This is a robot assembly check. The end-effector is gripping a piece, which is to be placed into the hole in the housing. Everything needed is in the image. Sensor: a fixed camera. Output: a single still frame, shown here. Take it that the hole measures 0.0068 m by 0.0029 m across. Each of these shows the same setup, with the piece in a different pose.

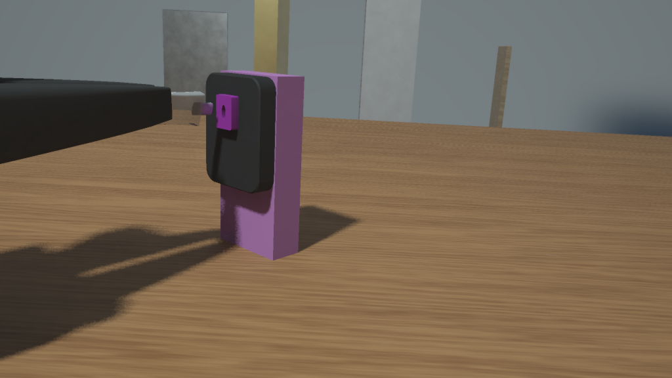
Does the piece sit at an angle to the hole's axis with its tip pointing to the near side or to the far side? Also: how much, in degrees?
0°

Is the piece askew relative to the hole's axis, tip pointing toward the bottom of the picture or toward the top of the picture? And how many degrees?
down, 3°

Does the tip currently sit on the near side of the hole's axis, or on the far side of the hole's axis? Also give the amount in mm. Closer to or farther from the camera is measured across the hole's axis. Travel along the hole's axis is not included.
far side, 6 mm

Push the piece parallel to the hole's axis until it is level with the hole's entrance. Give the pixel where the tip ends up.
(215, 108)

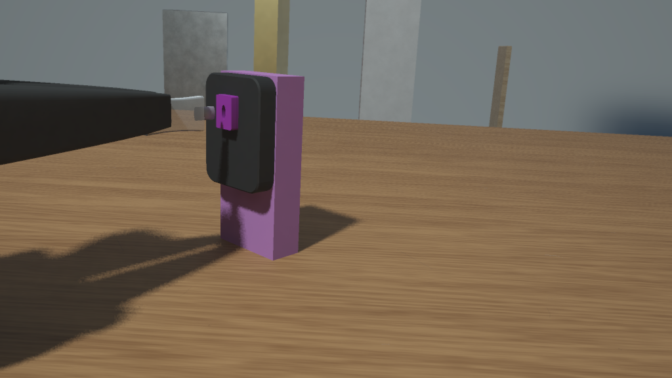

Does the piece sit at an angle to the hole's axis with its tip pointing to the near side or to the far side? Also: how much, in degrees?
0°

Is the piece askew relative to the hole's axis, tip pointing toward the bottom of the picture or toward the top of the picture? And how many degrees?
0°

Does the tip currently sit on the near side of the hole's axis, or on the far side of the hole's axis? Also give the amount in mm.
0 mm

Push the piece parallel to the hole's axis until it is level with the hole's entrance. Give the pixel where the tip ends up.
(223, 112)

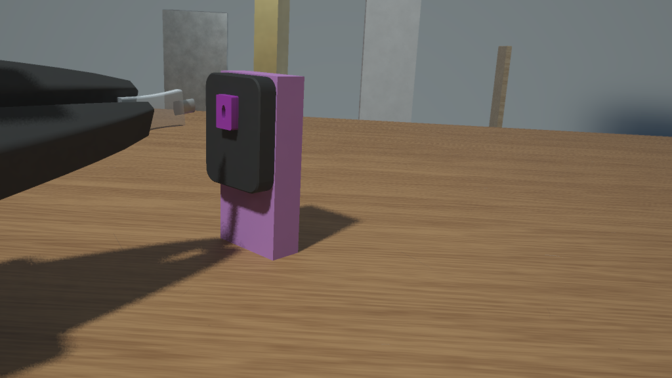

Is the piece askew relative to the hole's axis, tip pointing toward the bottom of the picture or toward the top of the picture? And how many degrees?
up, 6°

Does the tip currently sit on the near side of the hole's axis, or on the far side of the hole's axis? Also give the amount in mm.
near side, 1 mm

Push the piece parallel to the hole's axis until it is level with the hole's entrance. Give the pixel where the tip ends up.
(223, 104)

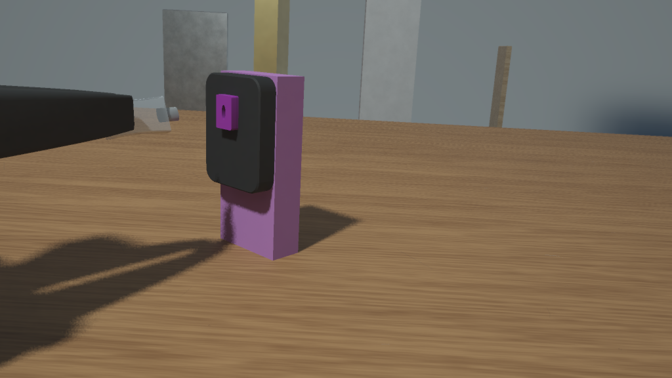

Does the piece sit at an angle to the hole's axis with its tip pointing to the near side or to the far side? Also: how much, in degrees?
far side, 5°

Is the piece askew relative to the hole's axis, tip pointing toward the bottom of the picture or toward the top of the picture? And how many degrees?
up, 1°

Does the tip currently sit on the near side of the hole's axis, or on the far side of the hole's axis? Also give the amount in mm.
far side, 3 mm

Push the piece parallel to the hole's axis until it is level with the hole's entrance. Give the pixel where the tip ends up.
(219, 111)

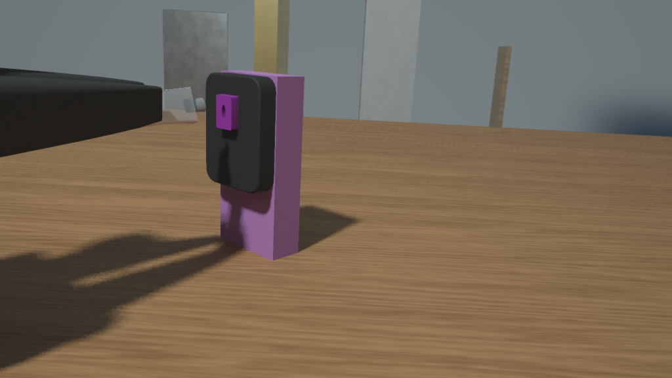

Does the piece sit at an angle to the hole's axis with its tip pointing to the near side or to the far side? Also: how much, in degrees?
far side, 1°

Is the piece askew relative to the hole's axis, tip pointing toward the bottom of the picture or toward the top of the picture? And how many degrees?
up, 1°

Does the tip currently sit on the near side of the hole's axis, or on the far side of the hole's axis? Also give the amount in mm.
near side, 2 mm

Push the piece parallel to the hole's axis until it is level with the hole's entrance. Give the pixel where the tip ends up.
(225, 103)

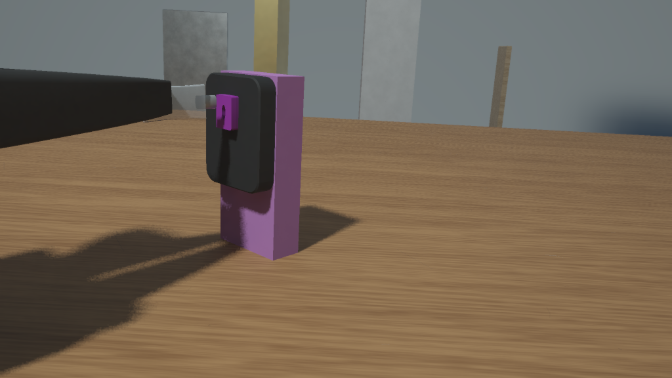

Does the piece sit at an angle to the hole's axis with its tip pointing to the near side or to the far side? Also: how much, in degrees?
near side, 2°

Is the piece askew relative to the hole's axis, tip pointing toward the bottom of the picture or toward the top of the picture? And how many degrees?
down, 1°

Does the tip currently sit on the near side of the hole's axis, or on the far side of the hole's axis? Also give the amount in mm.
near side, 2 mm

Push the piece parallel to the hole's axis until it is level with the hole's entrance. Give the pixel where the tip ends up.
(225, 101)
